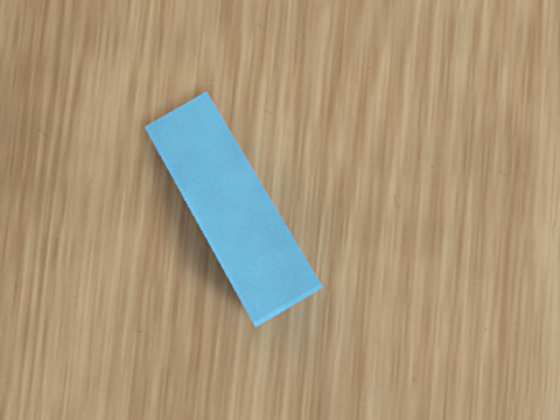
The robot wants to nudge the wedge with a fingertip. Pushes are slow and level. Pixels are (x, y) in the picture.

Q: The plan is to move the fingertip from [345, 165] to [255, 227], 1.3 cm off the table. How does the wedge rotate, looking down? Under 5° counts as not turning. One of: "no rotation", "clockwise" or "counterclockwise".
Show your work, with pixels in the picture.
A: In the picture, it goes mostly left.
The center of mass is at [246, 232].
The push's line passes through the center of mass.
Pushing left, through the center of mass, slides it with almost no turn.
Answer: no rotation
